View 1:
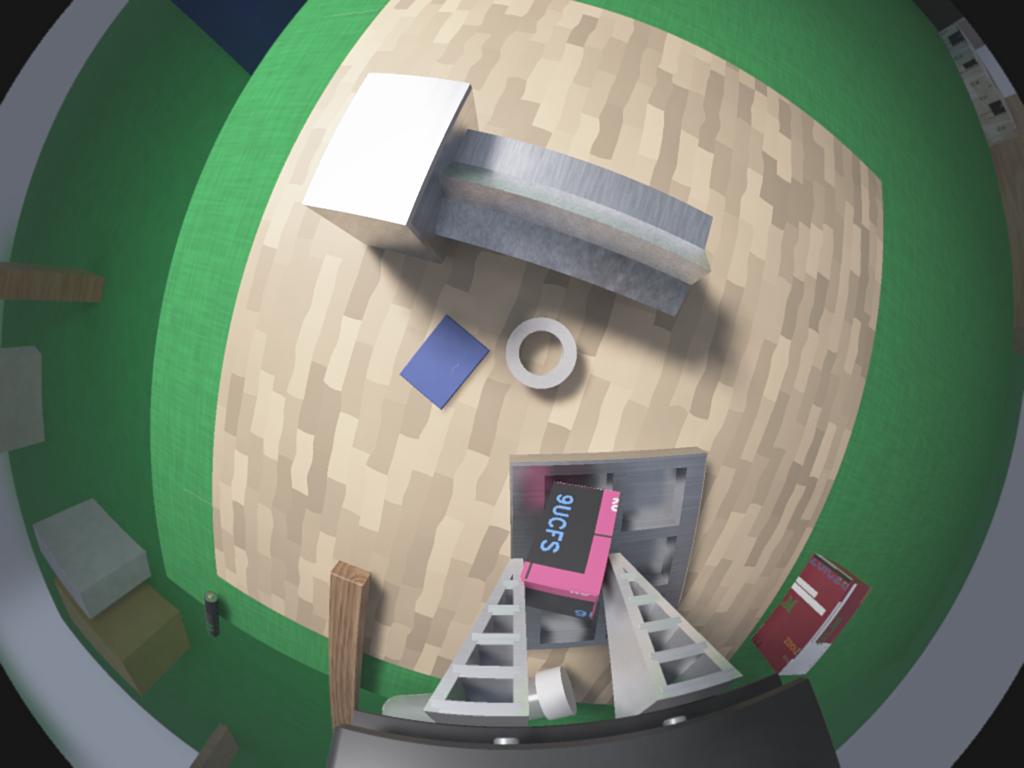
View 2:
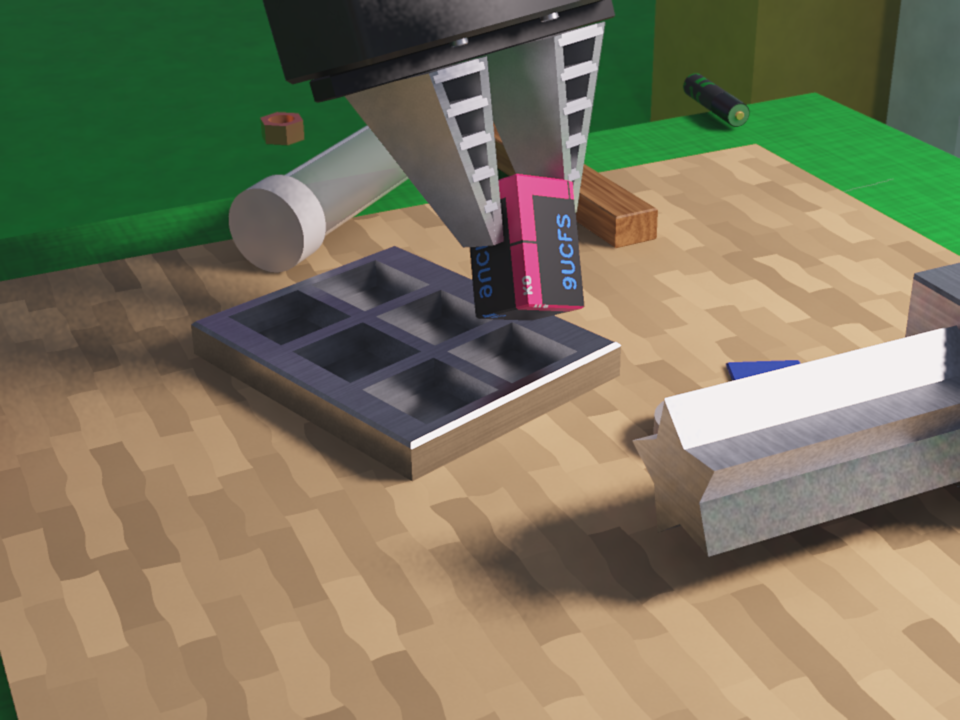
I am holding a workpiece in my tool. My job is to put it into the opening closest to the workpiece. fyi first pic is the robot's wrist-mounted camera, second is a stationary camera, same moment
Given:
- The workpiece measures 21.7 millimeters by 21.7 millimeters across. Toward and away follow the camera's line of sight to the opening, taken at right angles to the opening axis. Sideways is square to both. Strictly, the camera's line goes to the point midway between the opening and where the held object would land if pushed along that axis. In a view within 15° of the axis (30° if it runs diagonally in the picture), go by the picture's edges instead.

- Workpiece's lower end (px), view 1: (585,505)
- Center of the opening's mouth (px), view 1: (578,505)
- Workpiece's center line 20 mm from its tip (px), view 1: (572,554)
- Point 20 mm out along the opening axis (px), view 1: (588,530)
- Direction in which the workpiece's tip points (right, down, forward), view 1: [0.33, -0.55, 0.77]
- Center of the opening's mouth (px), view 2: (512,351)
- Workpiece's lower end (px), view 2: (530,313)
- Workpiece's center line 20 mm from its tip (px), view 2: (523,243)
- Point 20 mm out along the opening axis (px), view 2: (512,288)
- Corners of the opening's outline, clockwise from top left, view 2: (447,351), (512,322), (577,351), (512,383)
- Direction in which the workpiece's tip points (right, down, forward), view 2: [0.09, 0.99, -0.11]
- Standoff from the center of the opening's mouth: 14.4 mm
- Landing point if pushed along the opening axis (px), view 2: (530,359)
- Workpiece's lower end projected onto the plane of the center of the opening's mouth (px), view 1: (578,489)

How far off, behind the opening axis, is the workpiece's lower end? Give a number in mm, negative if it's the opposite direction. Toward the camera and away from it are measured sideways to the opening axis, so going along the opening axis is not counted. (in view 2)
-4.7

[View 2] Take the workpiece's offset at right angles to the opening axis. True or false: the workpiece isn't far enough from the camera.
True

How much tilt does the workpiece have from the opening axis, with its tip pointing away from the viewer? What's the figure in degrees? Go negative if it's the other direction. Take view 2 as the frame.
-34.4

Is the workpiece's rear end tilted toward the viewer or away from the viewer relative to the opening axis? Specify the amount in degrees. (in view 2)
34.4° away

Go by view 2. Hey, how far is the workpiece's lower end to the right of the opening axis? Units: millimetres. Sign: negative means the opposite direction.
5.1

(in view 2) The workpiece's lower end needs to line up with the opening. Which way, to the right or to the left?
Left

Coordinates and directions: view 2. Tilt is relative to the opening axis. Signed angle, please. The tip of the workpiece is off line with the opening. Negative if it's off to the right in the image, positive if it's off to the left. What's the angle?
-5.4°
